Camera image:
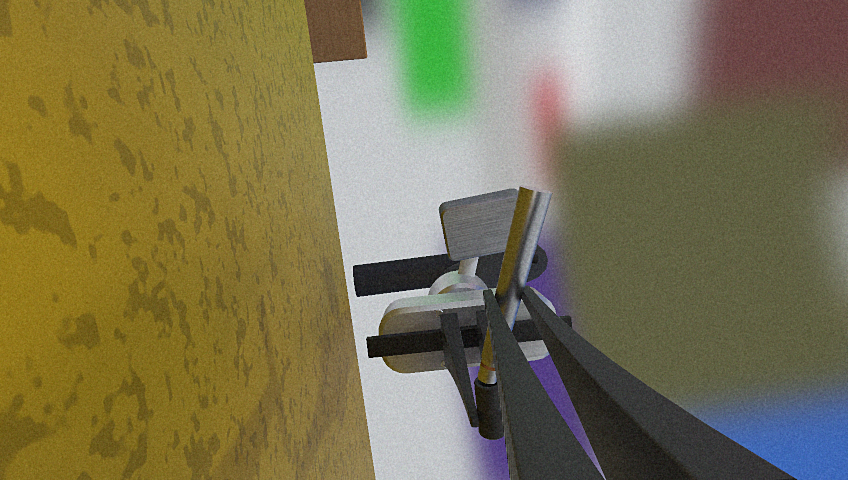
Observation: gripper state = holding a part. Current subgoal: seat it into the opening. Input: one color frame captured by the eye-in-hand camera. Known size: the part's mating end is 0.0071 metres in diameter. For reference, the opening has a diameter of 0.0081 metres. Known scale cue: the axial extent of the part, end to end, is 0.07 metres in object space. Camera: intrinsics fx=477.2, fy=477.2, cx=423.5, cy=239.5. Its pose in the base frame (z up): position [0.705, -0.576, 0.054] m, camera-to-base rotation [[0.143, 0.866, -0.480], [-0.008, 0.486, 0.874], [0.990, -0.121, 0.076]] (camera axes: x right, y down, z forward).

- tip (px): x=486, y=378
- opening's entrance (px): x=488, y=380
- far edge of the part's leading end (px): x=486, y=373
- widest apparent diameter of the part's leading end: 20 px
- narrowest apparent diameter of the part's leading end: 10 px
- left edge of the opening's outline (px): x=478, y=381
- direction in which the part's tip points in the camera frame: [-0.19, 0.95, 0.26]
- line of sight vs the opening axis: 57°
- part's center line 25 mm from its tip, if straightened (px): x=481, y=315
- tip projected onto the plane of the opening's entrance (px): x=488, y=399
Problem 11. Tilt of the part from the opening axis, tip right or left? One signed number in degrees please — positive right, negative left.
-17
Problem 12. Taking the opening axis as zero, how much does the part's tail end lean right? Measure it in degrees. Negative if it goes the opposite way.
17
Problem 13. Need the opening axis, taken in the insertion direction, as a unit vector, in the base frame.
[0.71, 0.70, 0.01]
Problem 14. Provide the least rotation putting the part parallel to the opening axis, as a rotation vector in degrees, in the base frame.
[12, -12, -1]
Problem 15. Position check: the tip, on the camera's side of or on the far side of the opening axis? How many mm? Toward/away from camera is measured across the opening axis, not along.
12 mm to the camera's side
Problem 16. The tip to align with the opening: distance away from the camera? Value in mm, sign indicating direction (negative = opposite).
12
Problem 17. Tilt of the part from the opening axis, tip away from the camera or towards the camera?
towards
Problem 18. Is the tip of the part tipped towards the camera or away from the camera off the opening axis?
towards
